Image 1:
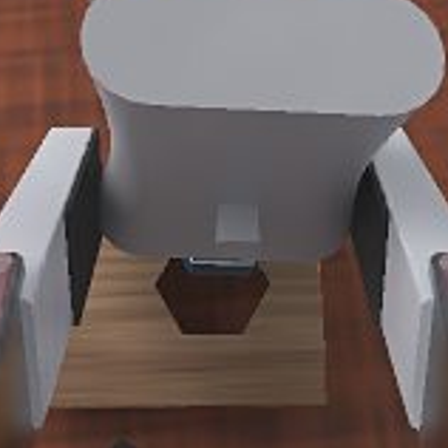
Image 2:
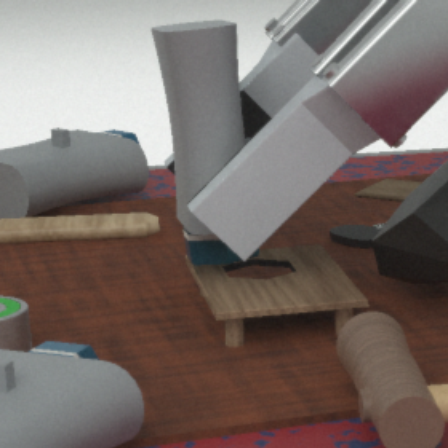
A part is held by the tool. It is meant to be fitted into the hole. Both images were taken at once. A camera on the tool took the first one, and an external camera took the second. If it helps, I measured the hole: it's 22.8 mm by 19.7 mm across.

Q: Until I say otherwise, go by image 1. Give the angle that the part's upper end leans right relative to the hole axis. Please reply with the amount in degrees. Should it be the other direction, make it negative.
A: 6

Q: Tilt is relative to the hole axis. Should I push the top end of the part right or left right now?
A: Left

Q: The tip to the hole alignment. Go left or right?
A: Left

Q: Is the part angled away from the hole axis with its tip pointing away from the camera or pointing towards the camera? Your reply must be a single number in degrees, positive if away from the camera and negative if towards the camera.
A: -4

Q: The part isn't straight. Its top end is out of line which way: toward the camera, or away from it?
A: away

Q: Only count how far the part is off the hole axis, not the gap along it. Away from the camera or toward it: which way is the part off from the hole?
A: away

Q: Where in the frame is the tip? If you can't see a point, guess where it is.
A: (219, 229)

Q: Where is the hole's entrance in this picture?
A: (212, 284)

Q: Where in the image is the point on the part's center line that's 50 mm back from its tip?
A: (251, 102)

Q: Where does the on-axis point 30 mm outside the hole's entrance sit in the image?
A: (210, 237)

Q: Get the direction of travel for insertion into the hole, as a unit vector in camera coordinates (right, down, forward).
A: [0.00, 0.41, 0.91]

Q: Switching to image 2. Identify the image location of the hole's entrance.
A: (259, 268)

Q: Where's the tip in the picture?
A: (223, 257)

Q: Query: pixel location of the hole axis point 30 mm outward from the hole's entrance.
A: (254, 166)

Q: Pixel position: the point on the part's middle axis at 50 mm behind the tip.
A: (200, 82)

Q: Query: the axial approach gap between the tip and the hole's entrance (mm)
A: 3.8 mm

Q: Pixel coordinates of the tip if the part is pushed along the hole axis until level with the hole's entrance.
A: (224, 270)

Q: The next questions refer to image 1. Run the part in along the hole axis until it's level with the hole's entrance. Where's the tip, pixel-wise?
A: (219, 235)
